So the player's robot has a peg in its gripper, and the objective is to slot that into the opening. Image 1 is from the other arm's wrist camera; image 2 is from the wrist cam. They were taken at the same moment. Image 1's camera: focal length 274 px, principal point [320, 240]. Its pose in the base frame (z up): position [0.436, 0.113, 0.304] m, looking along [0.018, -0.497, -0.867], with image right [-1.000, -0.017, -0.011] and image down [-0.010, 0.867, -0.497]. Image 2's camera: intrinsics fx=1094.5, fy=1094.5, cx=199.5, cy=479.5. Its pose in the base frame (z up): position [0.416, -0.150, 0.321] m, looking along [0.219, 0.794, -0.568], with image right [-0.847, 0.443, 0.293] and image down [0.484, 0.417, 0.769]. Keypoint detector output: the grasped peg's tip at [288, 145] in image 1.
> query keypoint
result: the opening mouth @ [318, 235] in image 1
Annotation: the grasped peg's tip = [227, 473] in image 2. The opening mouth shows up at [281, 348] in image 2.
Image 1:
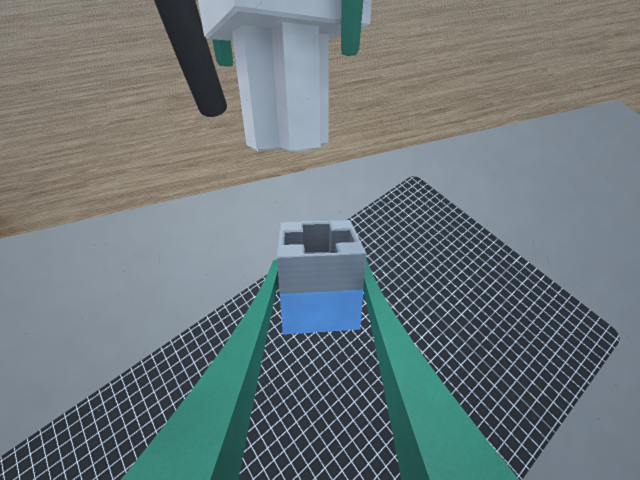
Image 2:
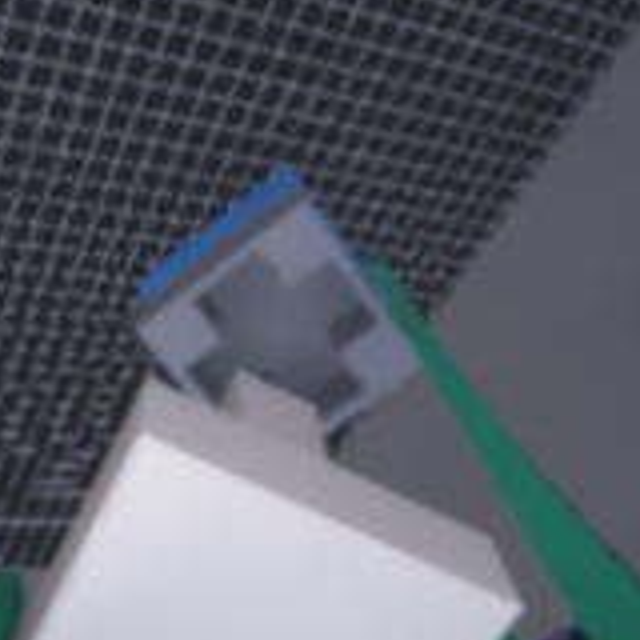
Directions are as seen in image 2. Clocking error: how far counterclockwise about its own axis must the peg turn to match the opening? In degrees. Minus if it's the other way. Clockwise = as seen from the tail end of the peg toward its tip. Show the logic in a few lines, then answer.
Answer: Across its tip, its midline runs from [138, 432] to [313, 512]
Matched to the opening, that would run from [165, 400] to [286, 540]
So it's rolled about 25° counterclockwise
=> -25

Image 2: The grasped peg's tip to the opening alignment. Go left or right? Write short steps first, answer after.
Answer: Tip at [227, 473], opening at [281, 348]
Gap along the axis ≈ 48.8 mm
Pushed straight in, it lands at [223, 383]
Its miss has a component of 61.6 px left
Scale that way ≈ 4.61 px/mm
Offset = 61.6 / 4.61 = 13.4 mm
=> right

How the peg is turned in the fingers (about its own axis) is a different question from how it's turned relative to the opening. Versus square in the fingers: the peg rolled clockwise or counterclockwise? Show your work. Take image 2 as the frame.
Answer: Across its tip, its midline runs from [138, 432] to [313, 512]
Square in the fingers, that would run from [129, 477] to [326, 468]
So it's rolled about 29° clockwise
=> clockwise

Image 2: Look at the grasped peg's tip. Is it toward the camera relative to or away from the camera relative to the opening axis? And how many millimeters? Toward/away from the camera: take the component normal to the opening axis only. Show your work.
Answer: Image 2: tip at [227, 473], opening at [281, 348]
Image 1: tip at [288, 145], opening at [318, 235]
Let g be the gap along the axis, d the offset away from image 2's camera, and s the offset to the right in image 2
s ≈ -13.3 mm
In image 2 it looks 19.5 mm out along the axis: 0.3 g + 0.95 d + 0.09 s = 19.5
In image 1 it looks 44.1 mm out along the axis: 0.9 g - 0.39 d - 0.19 s = 44.1
Solving: g = 48.9 mm, d = 6.3 mm
=> away, 6.3 mm
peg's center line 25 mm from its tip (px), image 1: [284, 86]
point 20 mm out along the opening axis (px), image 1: [318, 202]
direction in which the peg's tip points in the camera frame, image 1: [0.01, 0.89, 0.46]
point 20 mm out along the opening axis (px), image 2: [287, 377]
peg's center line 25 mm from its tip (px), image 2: [231, 540]
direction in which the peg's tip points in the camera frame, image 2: [0.00, -0.43, 0.90]
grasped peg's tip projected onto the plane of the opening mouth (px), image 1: [292, 235]
